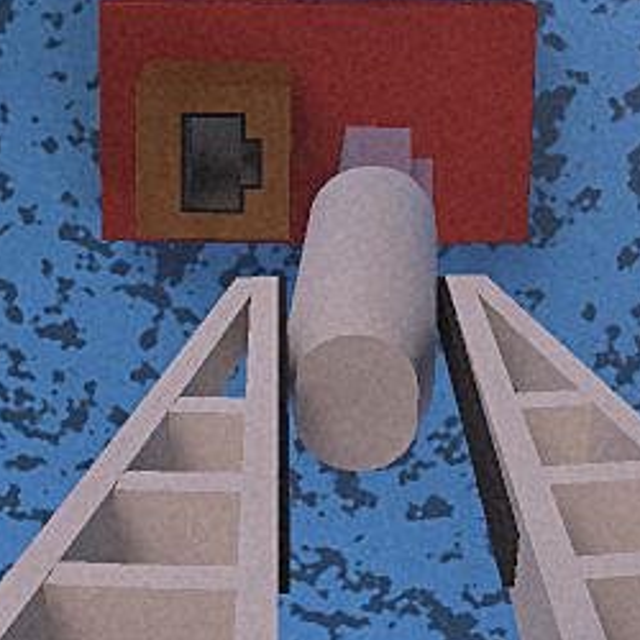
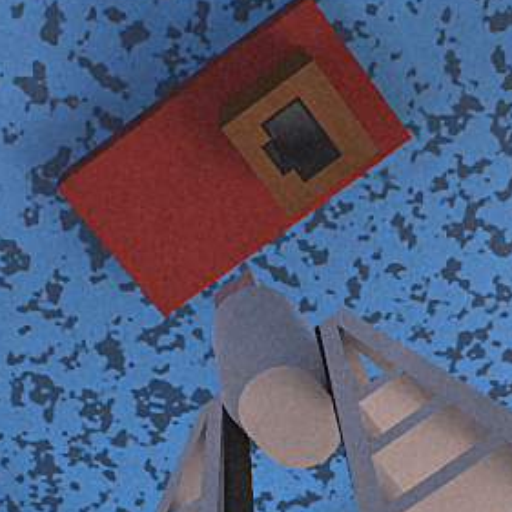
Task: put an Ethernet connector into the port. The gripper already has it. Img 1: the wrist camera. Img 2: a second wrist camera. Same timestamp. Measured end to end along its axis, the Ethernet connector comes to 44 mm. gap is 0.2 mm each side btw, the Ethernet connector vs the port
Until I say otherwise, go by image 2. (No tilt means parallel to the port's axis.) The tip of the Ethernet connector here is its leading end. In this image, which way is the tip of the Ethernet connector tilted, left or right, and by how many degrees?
Left, 3.2 degrees
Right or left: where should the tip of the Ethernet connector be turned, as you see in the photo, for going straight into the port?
right
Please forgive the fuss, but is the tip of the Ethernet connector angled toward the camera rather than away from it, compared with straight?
No
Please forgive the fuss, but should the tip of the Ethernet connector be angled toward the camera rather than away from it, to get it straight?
Yes
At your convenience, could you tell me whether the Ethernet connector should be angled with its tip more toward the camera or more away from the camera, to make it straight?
Toward
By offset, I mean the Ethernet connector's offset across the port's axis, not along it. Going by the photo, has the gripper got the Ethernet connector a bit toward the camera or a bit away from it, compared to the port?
A bit away from the camera, 13.1 mm.
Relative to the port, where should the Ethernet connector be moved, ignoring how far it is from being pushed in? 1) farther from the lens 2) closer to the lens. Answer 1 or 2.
2
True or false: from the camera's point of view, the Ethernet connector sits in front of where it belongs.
False
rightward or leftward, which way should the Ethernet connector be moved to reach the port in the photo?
rightward
